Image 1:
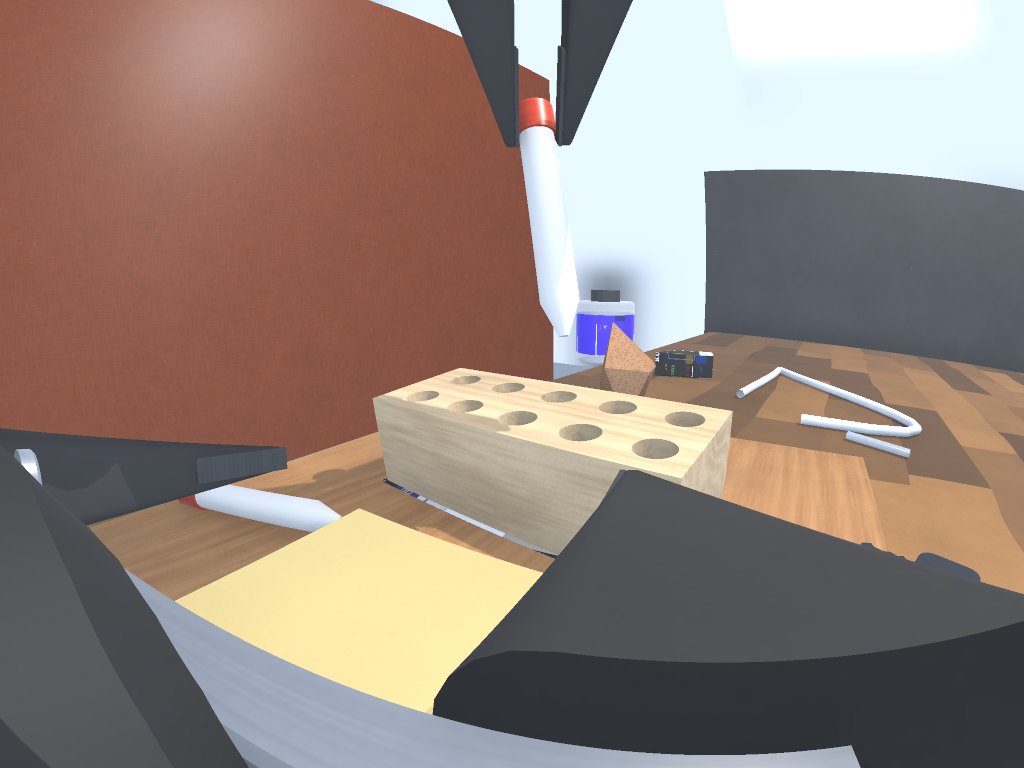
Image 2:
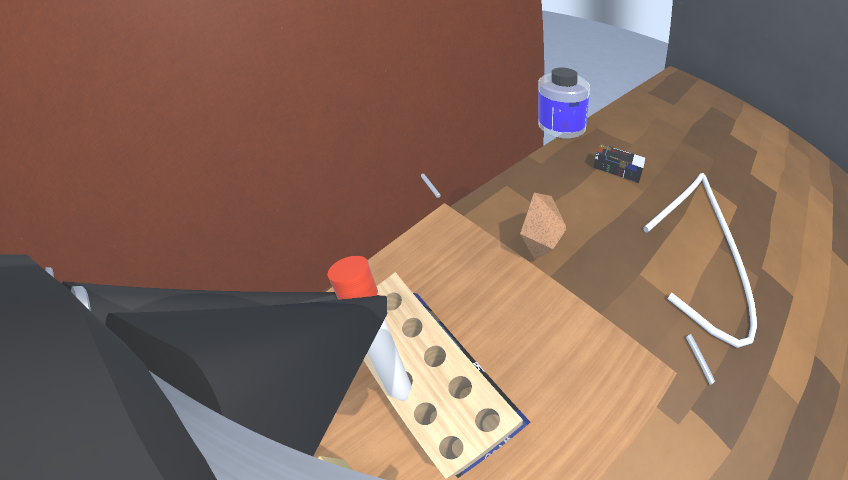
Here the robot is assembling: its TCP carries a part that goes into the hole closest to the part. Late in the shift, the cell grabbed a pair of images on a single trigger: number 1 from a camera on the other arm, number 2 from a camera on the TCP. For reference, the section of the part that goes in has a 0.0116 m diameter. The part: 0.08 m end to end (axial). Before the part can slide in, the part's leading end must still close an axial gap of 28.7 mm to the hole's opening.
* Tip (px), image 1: [564, 336]
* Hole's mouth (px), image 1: [580, 432]
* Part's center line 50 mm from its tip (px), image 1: [543, 182]
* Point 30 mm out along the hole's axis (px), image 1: [577, 333]
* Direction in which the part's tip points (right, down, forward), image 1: [0.10, 0.99, -0.08]
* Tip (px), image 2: [404, 398]
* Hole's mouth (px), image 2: [425, 413]
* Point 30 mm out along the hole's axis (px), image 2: [408, 406]
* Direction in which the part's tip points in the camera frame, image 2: [0.19, 0.84, 0.51]
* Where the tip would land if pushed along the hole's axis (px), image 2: [421, 406]
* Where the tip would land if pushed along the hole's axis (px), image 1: [567, 428]

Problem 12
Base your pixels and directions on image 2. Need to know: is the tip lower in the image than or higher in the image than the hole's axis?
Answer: Higher

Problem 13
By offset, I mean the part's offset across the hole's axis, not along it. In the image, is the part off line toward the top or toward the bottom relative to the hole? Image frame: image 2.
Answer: Toward the top

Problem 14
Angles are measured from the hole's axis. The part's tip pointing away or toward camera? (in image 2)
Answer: toward

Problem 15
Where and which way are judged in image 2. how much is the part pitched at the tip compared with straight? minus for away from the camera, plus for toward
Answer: +6°

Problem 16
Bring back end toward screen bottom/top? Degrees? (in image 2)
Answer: Toward screen bottom, 21°

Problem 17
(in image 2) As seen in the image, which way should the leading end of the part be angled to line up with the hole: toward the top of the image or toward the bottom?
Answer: top

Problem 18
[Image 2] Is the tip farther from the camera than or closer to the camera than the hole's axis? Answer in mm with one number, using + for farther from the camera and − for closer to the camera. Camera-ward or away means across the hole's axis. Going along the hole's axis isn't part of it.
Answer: 4.0

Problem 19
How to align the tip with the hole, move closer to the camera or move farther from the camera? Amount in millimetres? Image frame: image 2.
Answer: Closer, 4.0 mm
